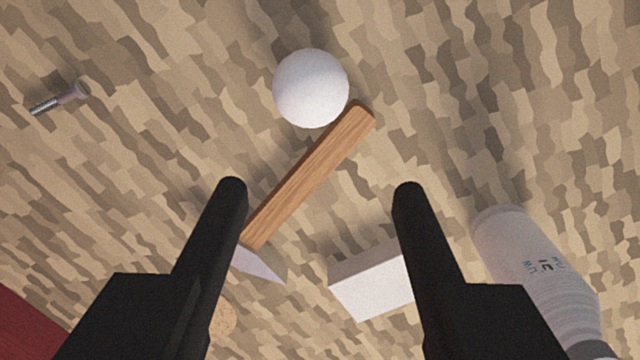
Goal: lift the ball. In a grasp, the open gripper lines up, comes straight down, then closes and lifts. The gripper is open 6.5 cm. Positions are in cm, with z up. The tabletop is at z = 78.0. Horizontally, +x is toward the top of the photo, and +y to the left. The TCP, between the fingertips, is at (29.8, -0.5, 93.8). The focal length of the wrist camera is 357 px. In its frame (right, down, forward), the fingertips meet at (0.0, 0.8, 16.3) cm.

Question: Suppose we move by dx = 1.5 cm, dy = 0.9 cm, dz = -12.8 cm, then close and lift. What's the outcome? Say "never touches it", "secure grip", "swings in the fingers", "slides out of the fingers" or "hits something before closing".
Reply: secure grip
